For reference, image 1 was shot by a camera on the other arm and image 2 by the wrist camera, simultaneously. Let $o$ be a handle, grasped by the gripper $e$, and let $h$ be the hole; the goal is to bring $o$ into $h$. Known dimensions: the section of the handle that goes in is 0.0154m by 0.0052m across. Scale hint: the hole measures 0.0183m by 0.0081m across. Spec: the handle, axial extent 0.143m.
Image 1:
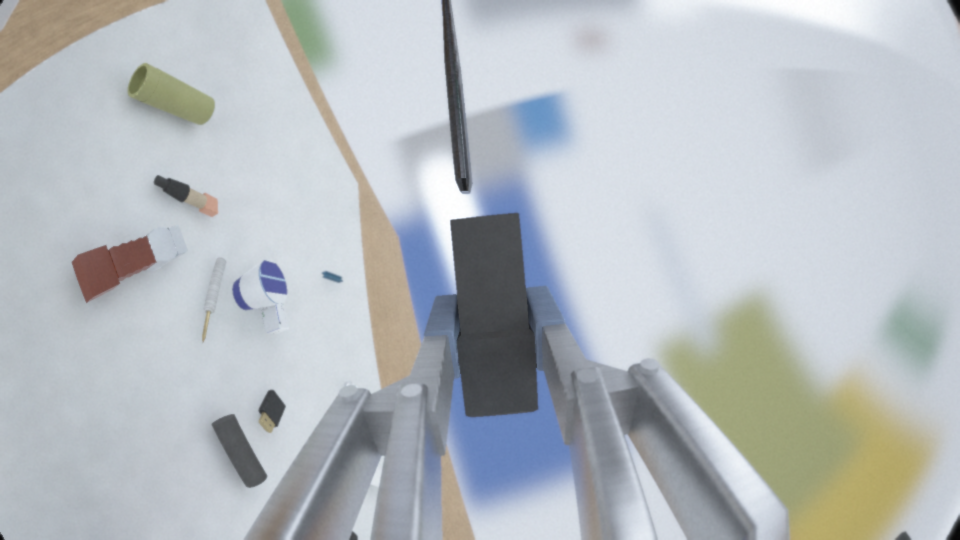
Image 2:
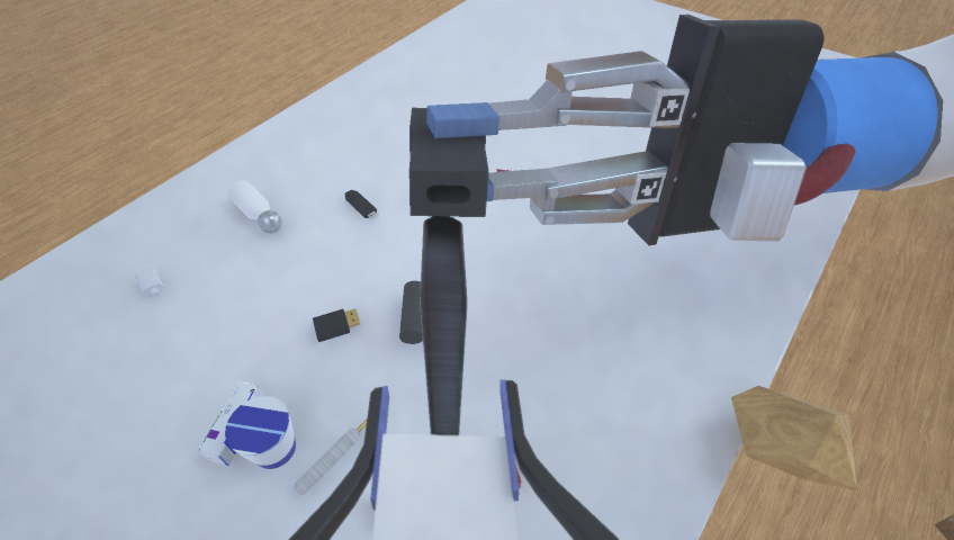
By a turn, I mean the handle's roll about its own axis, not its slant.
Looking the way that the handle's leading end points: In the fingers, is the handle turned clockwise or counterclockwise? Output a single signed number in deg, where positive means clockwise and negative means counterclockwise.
7.6
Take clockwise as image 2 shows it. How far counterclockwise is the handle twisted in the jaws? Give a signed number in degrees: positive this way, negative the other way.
-7.6
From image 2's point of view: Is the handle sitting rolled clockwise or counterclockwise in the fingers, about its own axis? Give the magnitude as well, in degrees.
7.6° clockwise
